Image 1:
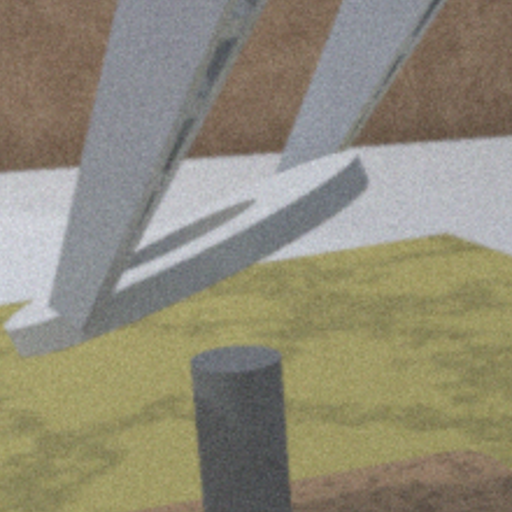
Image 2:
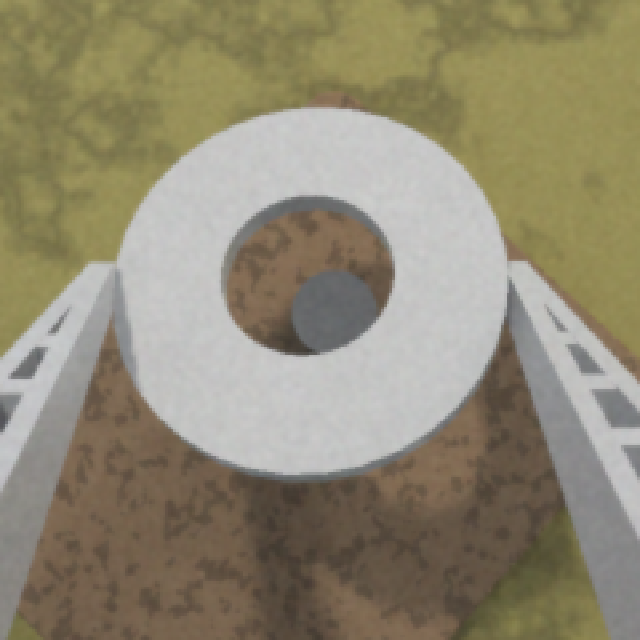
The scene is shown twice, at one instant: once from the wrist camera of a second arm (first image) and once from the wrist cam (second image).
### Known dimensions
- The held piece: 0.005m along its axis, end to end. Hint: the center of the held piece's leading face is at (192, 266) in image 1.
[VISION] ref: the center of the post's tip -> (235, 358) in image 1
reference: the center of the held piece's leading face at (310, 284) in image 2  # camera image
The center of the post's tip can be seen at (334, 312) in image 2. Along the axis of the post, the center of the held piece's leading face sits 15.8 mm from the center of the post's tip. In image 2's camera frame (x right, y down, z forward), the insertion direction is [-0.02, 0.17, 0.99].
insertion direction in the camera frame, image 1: [0.07, 0.93, 0.35]
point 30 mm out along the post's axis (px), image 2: (339, 308)
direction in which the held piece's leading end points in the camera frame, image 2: [0.09, 0.51, 0.86]
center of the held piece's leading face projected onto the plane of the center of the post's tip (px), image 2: (310, 289)
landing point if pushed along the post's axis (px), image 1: (201, 363)
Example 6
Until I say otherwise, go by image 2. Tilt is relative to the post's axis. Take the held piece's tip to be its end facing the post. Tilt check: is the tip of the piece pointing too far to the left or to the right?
right
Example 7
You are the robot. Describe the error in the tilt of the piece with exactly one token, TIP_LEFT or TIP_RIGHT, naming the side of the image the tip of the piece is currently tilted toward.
TIP_RIGHT
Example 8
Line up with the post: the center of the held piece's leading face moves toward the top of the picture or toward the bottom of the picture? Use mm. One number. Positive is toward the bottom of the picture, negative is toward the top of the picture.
4
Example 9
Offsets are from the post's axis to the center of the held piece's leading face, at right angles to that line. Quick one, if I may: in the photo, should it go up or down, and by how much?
Down, 4 mm
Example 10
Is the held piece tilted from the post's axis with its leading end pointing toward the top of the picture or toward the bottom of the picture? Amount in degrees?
21° down
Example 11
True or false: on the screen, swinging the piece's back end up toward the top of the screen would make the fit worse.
True
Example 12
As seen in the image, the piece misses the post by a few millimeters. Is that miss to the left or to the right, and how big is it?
To the left, 4 mm
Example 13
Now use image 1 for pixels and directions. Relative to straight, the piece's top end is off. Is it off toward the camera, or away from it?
away
